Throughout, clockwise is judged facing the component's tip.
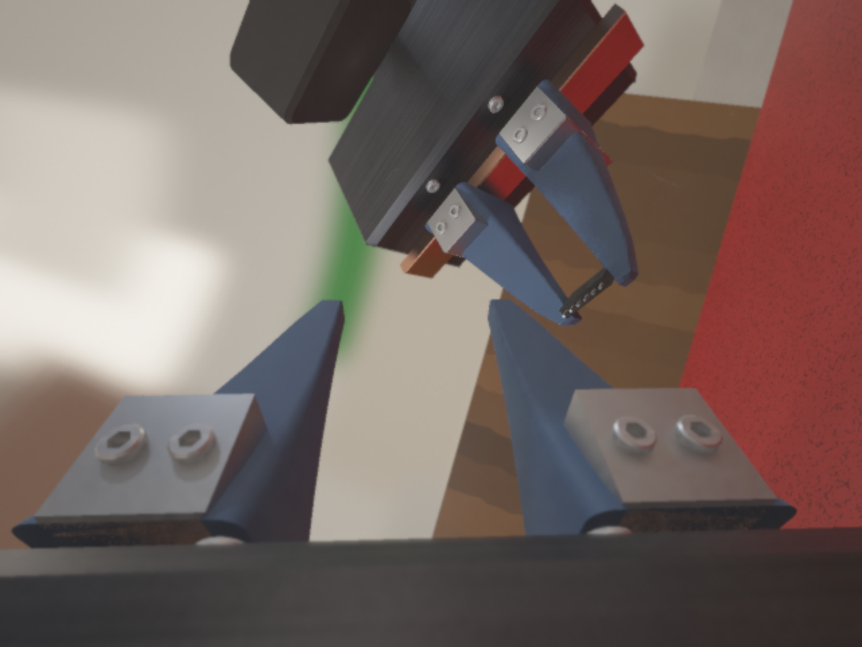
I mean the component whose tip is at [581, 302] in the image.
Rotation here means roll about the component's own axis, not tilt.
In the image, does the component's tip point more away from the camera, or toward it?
Toward
